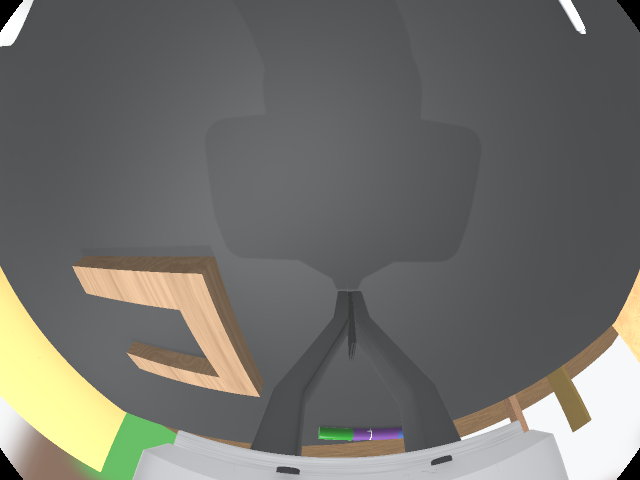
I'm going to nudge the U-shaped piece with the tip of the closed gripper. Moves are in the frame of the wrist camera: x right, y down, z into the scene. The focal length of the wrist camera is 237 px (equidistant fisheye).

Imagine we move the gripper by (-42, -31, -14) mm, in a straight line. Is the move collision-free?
Yes

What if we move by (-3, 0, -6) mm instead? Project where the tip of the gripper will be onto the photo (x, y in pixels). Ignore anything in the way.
(343, 304)

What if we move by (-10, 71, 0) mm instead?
(327, 416)

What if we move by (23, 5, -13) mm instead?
(402, 316)
